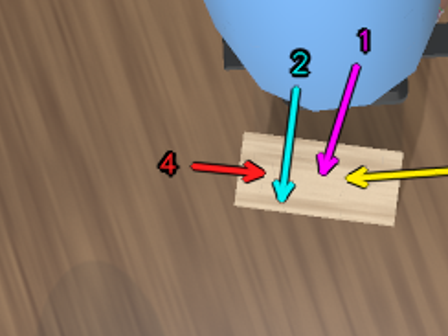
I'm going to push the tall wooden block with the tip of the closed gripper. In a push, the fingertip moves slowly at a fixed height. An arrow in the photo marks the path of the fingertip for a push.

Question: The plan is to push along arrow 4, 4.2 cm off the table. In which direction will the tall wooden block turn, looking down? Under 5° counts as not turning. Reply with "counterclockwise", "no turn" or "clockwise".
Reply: no turn
